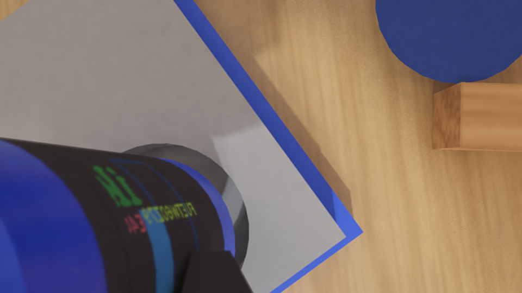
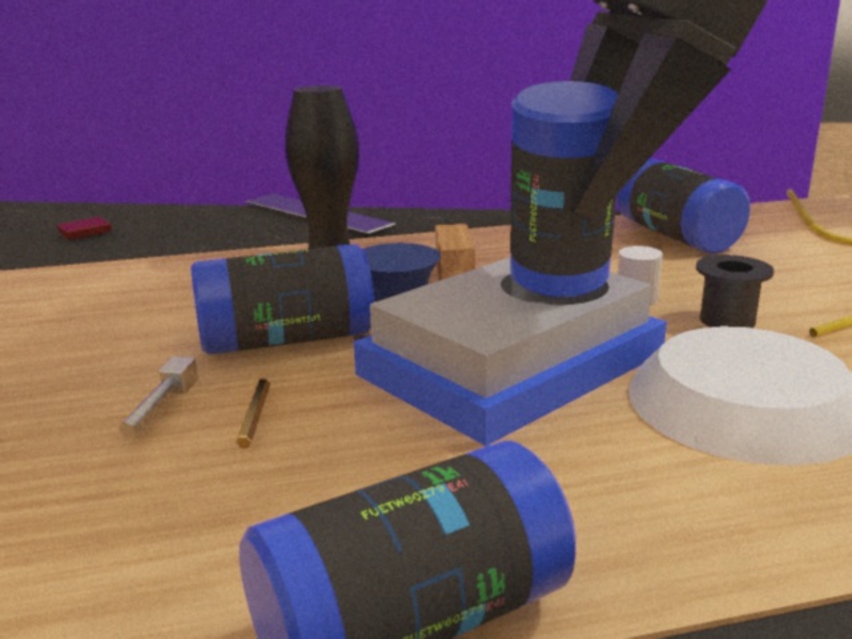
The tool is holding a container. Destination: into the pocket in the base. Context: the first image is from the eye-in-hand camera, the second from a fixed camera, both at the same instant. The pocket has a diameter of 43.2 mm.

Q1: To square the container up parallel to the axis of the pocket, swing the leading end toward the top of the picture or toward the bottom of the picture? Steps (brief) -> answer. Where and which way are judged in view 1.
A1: Leading end at (155, 242)
30 mm back along its center line: (83, 263)
If it were straight, that would be at (112, 271)
The difference has a component of 7.0 px toward the top of the picture
At about 5.9 px/mm, that's 7.0 / 5.9 = 1.2 mm
Its back end leans asin(1.2 / 30) = 2° that way, so its leading end points toward the bottom of the picture
=> Up
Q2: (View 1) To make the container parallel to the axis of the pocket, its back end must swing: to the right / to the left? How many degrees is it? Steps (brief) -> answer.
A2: Leading end at (155, 242)
30 mm back along its center line: (83, 263)
If it were straight, that would be at (112, 271)
The difference has a component of 30.3 px to the left
At about 5.82 px/mm, that's 30.3 / 5.82 = 5.2 mm
Its back end leans asin(5.2 / 30) = 10° that way, so its leading end points to the right
=> 10 degrees right
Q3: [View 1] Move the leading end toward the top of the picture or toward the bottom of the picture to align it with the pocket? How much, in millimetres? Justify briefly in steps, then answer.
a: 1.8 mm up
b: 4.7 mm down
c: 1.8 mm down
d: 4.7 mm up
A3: Leading end at (155, 242), pocket at (160, 231)
Gap along the axis ≈ 4.5 mm
Pushed straight in, it lands at (159, 239)
Its miss has a component of 7.4 px toward the bottom of the picture
Scale that way ≈ 4.14 px/mm
Offset = 7.4 / 4.14 = 1.8 mm
=> a
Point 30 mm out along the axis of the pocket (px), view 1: (121, 255)
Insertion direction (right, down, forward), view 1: [0.02, 0.04, 1.00]
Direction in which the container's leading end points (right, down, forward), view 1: [0.19, 0.08, 0.98]
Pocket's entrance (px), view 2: (554, 284)
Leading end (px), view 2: (559, 274)
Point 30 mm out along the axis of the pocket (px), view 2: (557, 212)
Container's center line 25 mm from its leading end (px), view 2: (562, 217)
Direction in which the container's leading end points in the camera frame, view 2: [0.04, 0.83, 0.56]
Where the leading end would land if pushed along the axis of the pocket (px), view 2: (558, 284)
